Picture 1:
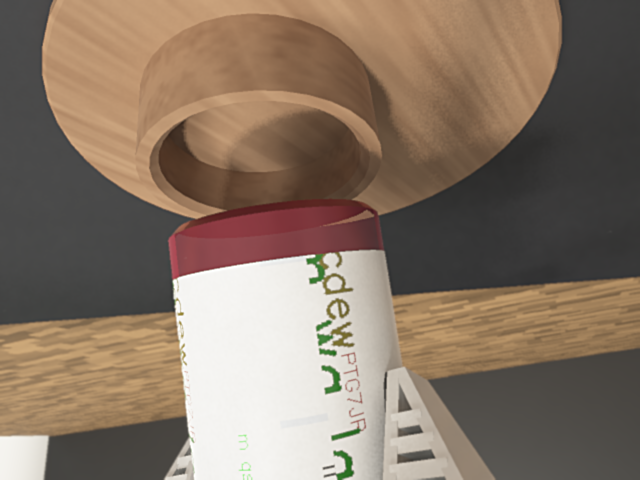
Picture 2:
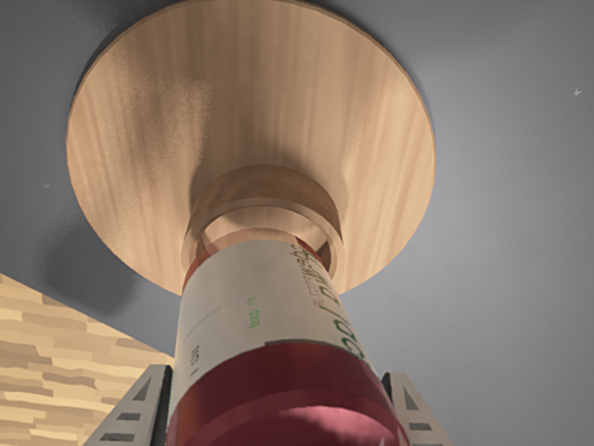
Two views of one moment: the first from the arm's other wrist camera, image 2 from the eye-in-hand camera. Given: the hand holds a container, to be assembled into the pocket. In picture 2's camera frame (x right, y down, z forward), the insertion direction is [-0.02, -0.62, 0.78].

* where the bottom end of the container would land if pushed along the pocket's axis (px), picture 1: (271, 171)
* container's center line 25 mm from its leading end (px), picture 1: (288, 325)
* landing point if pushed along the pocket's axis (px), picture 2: (258, 262)
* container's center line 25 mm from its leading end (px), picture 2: (264, 336)
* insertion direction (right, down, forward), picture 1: [-0.10, -0.91, 0.40]
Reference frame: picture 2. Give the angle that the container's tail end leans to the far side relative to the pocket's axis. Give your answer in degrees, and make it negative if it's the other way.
-15.8
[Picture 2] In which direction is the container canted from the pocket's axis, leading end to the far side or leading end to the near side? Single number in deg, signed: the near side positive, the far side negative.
-15.8
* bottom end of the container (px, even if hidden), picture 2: (256, 291)
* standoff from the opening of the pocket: 14.2 mm
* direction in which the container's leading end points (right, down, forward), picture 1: [-0.14, -0.98, 0.11]
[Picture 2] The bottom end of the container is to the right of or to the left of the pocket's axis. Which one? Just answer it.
left
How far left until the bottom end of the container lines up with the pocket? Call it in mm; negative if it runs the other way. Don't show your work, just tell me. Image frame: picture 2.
-2.1
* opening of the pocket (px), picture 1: (263, 173)
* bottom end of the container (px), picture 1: (274, 221)
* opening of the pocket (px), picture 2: (263, 264)
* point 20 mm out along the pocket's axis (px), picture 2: (261, 305)
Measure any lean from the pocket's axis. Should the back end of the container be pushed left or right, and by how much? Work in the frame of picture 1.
Left, 3.7°
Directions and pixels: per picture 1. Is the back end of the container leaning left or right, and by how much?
Right, 3.7°
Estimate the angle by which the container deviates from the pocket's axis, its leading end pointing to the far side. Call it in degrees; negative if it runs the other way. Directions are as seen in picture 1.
-17.1
